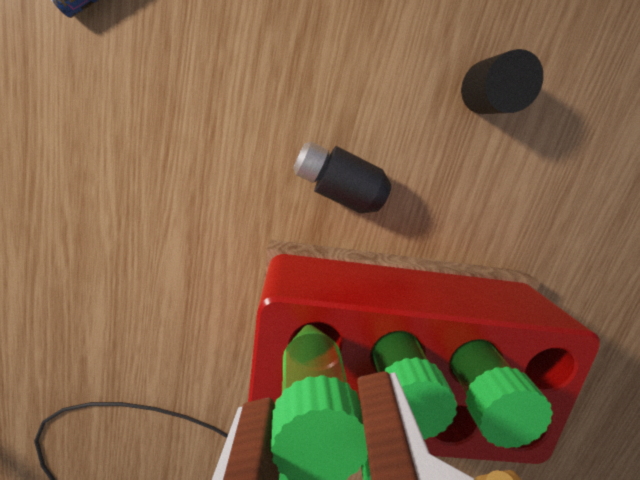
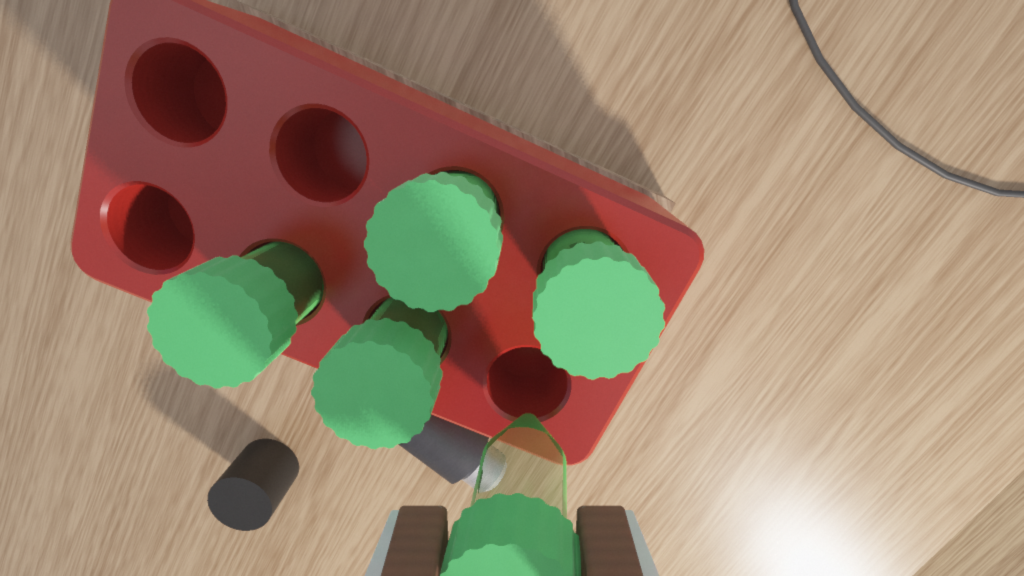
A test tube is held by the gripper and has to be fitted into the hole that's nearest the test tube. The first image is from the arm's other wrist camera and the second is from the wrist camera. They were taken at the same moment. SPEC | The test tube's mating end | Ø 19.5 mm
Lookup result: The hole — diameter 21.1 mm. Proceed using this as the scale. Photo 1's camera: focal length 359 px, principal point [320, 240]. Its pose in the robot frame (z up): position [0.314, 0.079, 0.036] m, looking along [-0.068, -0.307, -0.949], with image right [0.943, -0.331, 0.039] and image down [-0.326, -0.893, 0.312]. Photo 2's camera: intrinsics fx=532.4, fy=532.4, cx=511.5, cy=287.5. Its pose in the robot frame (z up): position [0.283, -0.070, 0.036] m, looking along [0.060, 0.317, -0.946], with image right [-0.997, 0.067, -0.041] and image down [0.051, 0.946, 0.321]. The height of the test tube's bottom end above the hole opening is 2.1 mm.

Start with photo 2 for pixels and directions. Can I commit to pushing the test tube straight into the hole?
No. Tilt the test tube's back end 3° right, pivoting on its tip. Move the test tube 1 mm left and 9 mm closer to the camera. Then push it straight in.
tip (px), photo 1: [309, 330]
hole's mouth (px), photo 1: [316, 346]
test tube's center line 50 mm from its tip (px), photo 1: [320, 437]
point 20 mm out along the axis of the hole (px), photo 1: [318, 381]
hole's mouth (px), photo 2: [527, 385]
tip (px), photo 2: [528, 421]
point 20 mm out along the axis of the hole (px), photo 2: [525, 429]
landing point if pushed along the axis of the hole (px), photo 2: [528, 417]
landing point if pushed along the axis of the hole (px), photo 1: [309, 327]
